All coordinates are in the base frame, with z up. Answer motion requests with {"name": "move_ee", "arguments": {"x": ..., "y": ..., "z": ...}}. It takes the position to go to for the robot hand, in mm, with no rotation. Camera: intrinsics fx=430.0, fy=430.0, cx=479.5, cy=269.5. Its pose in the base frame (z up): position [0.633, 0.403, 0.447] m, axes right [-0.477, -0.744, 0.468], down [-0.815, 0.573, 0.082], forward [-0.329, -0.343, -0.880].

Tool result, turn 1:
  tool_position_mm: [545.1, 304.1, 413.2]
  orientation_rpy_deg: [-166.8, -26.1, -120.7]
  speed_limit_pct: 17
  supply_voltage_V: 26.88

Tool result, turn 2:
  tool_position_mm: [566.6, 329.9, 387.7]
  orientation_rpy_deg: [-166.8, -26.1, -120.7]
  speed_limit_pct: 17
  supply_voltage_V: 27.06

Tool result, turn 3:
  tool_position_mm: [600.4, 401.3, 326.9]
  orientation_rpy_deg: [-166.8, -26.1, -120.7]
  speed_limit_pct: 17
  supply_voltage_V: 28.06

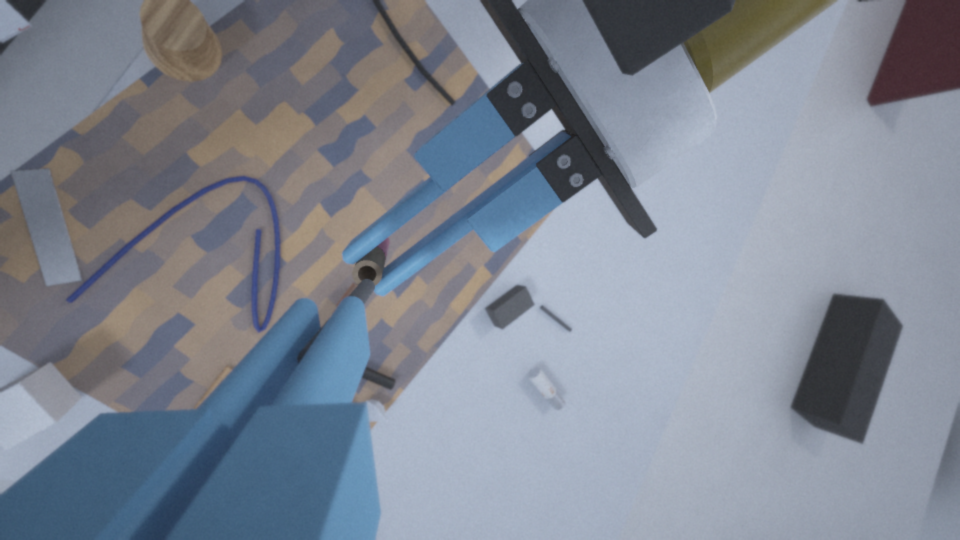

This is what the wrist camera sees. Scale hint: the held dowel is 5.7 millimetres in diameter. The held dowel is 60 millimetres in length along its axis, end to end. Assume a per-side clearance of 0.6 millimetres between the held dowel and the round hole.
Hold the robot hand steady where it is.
{"name": "move_ee", "arguments": {"x": 600.4, "y": 401.3, "z": 326.9}}
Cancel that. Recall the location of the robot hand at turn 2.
[566.6, 329.9, 387.7]
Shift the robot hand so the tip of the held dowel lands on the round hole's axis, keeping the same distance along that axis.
{"name": "move_ee", "arguments": {"x": 602.0, "y": 401.6, "z": 326.8}}
